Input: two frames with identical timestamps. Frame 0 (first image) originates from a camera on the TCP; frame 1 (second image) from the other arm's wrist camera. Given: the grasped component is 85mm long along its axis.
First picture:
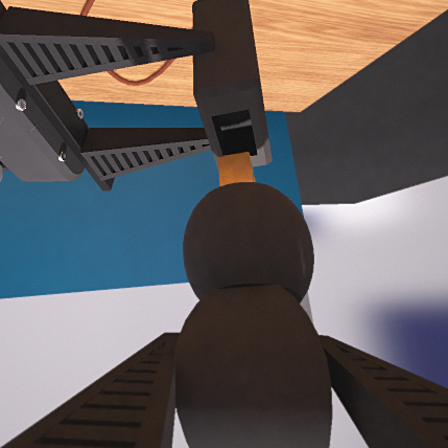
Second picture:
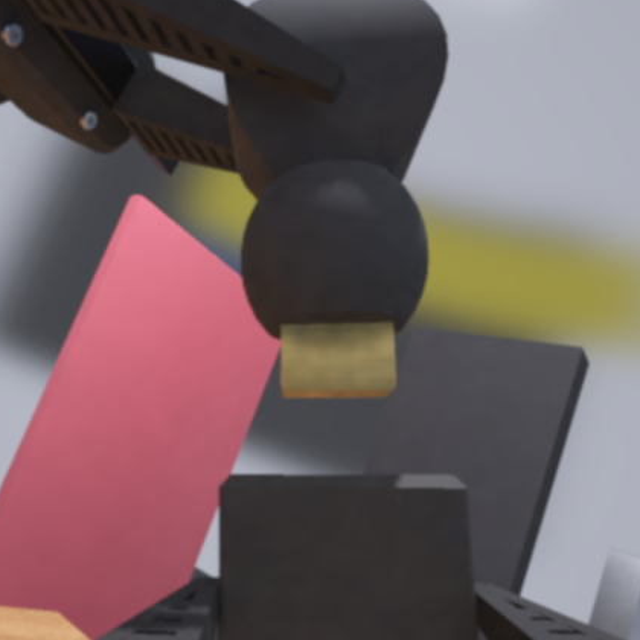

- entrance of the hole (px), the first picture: x=235, y=136
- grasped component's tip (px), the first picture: x=238, y=173
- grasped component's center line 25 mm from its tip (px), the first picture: x=245, y=242
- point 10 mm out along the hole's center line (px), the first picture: x=237, y=159
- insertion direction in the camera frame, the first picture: [0.05, -0.83, 0.56]
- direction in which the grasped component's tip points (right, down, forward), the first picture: [0.05, -0.83, 0.56]
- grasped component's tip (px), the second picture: x=336, y=394
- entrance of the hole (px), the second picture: x=339, y=475
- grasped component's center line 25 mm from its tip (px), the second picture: x=332, y=272
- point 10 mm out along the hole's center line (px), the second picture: x=337, y=422
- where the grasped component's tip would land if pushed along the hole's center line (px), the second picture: x=339, y=475
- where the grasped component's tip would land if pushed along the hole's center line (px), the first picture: x=235, y=136
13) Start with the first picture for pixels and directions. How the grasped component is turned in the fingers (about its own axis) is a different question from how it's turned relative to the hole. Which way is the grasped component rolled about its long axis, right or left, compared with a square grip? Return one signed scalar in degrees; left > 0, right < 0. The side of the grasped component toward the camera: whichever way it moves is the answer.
13
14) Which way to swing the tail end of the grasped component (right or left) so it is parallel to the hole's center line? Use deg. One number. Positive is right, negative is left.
0
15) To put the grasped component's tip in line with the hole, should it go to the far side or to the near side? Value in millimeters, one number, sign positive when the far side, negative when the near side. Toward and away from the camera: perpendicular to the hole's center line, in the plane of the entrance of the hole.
0
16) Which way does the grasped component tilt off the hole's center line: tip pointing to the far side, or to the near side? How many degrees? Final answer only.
0°
